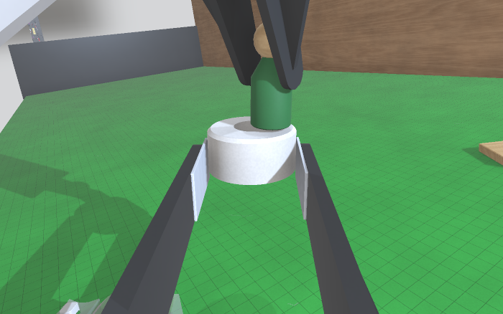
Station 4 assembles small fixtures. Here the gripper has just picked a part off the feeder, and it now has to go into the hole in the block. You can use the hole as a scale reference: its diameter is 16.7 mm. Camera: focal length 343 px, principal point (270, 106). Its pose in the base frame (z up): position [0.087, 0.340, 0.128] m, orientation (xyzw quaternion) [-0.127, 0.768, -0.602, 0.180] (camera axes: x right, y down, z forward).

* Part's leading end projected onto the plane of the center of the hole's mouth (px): (270, 128)
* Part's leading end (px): (270, 124)
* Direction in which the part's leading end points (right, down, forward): [-0.02, 0.97, 0.25]
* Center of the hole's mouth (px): (253, 125)
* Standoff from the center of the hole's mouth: 1.6 mm

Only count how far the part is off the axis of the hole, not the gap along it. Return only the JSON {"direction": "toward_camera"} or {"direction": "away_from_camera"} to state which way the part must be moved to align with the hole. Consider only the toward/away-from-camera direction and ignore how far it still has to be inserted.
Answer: {"direction": "away_from_camera"}

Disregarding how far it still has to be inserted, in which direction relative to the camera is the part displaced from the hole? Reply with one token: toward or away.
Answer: toward

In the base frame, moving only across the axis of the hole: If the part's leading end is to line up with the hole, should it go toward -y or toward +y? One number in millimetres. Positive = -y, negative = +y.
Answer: 0.0

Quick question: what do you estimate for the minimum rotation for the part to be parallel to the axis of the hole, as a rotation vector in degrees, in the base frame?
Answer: [1, 2, 0]

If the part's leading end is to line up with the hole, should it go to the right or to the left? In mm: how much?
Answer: Left, 6.9 mm

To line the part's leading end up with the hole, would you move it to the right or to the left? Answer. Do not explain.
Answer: Left
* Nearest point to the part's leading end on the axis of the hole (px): (253, 122)
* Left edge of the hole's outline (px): (233, 125)

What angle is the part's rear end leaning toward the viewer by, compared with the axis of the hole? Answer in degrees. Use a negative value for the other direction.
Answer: 2

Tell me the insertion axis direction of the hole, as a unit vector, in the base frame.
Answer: [0.12, 0.04, -0.99]
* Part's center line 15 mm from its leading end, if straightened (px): (270, 87)
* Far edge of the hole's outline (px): (254, 120)
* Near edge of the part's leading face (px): (271, 130)
